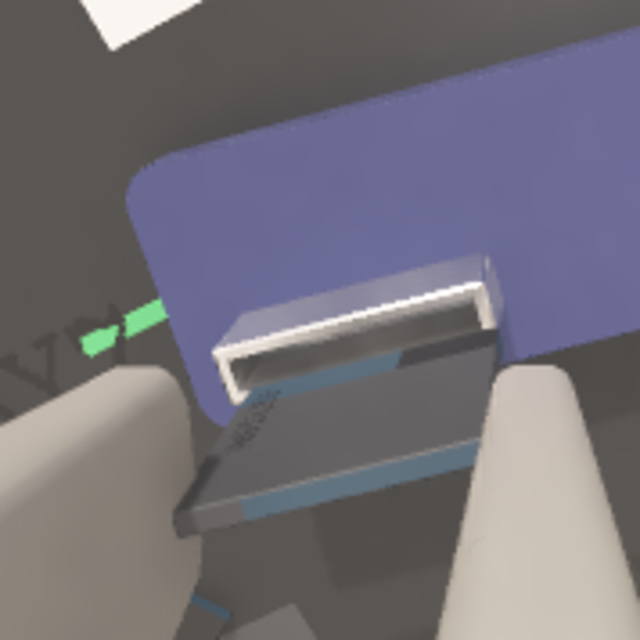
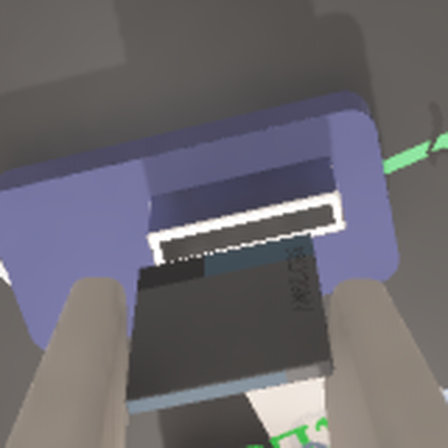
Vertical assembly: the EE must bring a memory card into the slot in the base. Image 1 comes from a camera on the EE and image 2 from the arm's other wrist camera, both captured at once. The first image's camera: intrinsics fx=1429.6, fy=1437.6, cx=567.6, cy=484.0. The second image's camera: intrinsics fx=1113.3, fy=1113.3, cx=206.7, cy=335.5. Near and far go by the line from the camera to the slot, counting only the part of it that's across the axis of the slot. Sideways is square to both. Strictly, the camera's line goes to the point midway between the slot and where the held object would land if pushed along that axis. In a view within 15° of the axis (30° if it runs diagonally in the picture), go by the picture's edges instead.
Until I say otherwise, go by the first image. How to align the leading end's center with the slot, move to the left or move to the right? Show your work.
Leading end at [377, 367], slot at [354, 345]
Gap along the axis ≈ 7.3 mm
Pushed straight in, it lands at [386, 345]
Its miss has a component of 28.7 px to the right
Scale that way ≈ 10.28 px/mm
Offset = 28.7 / 10.28 = 2.8 mm
=> Left

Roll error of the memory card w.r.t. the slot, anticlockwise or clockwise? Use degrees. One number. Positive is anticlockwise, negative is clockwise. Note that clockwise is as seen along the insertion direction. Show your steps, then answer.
Across its leading end, its midline runs from [255, 397] to [500, 336]
Matched to the slot, that would run from [255, 398] to [500, 335]
So it's rolled about 0°
=> 0

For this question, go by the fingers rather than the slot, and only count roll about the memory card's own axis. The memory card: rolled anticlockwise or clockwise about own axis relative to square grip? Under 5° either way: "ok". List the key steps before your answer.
Across its leading end, its midline runs from [255, 397] to [500, 336]
Square in the fingers, that would run from [249, 368] to [505, 366]
So it's rolled about 14° anticlockwise
=> Anticlockwise

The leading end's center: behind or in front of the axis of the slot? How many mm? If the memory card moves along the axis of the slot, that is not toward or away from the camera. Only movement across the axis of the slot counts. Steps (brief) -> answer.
The first image: leading end at [377, 367], slot at [354, 345]
The second image: leading end at [225, 256], slot at [246, 233]
Let g be the gap along the axis, d the offset away from the first image's camera, and s the offset to the right in the first image
s ≈ 2.8 mm
In the first image it looks 0.9 mm out along the axis: 0.31 g + 0.95 d - 0.03 s = 0.9
In the second image it looks 2.9 mm out along the axis: 0.43 g - 0.77 d - 0.47 s = 2.9
Solving: g = 7.4 mm, d = -1.4 mm
=> In front, 1.4 mm

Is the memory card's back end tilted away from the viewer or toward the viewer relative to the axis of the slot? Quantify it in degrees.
Toward, 1°
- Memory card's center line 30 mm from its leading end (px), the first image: [333, 479]
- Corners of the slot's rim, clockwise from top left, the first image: [226, 360], [473, 297], [483, 331], [238, 393]
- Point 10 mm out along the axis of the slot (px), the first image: [340, 376]
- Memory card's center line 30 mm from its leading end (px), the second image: [228, 378]
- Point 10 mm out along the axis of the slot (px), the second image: [249, 265]
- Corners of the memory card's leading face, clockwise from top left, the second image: [139, 267], [310, 231], [313, 244], [143, 280]
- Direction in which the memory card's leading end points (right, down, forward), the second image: [0.00, -0.53, 0.85]
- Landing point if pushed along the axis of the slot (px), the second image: [224, 233]

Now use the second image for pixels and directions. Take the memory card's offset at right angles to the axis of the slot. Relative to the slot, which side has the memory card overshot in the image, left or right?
Left
